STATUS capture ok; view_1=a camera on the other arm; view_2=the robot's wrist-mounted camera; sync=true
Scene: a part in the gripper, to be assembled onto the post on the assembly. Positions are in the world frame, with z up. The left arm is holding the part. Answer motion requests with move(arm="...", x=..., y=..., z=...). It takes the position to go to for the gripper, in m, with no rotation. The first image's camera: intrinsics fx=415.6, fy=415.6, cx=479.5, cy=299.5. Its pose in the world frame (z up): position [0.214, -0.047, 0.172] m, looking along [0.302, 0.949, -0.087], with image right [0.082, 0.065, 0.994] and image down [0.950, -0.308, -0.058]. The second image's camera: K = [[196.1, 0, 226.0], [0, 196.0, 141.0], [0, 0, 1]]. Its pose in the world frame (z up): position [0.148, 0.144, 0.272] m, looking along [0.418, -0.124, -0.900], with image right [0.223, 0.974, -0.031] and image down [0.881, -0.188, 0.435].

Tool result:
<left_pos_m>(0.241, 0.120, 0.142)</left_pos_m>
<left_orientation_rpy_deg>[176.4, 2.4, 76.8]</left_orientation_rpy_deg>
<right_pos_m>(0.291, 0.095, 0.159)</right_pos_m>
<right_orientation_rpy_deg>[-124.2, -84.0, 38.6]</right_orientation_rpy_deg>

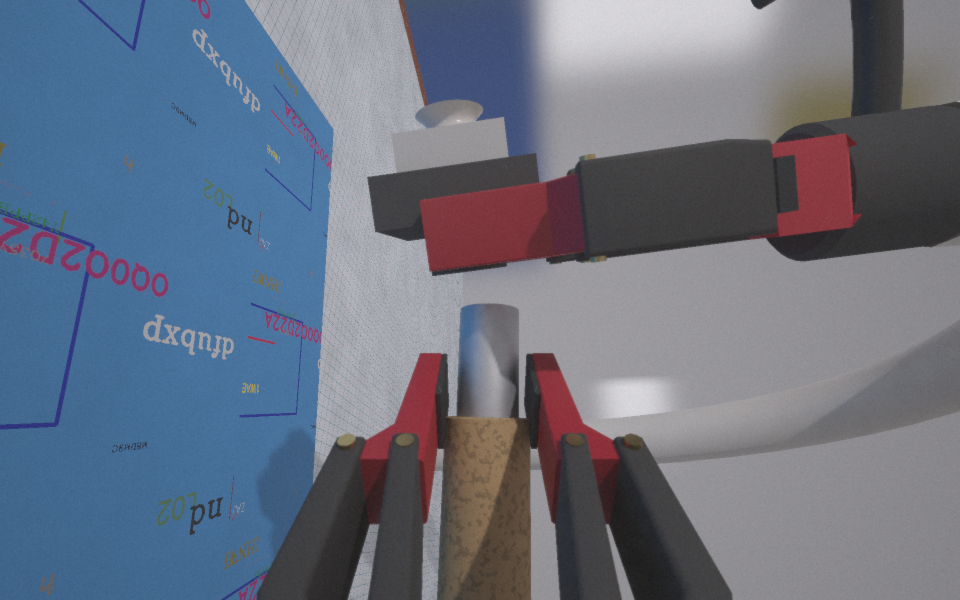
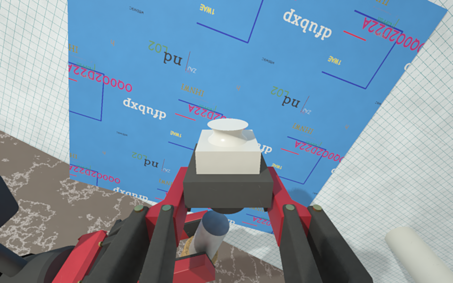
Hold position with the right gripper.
move(arm="right", x=0.291, y=0.095, z=0.159)
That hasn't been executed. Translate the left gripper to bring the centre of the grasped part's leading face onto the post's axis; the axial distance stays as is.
move(arm="left", x=0.240, y=0.118, z=0.151)
